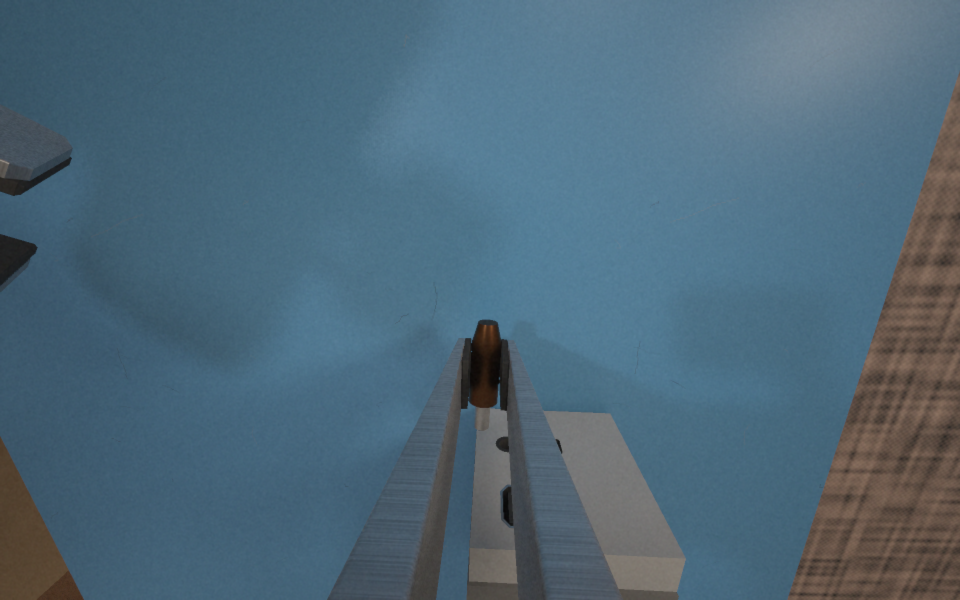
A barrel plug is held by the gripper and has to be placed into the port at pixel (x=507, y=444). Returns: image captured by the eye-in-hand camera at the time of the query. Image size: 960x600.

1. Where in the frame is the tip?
(481, 428)
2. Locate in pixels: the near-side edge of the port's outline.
(507, 449)
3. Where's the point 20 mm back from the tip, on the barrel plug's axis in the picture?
(484, 377)
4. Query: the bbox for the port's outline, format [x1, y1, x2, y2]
[499, 438, 514, 449]
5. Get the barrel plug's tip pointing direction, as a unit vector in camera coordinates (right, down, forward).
[-0.06, 0.97, 0.24]
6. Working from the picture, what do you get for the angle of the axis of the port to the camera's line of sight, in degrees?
51
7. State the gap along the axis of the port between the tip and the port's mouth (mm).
12
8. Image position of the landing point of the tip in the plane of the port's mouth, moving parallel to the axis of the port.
(480, 454)
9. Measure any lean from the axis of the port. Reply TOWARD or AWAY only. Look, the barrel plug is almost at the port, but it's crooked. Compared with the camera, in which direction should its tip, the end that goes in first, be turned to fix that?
AWAY
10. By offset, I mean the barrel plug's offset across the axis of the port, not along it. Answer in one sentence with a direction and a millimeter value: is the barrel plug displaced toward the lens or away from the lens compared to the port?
It is displaced 7 mm toward the lens.
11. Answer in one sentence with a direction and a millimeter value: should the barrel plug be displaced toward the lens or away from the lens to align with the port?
It should be displaced 7 mm away from the lens.
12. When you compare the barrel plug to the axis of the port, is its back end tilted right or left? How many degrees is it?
1° right
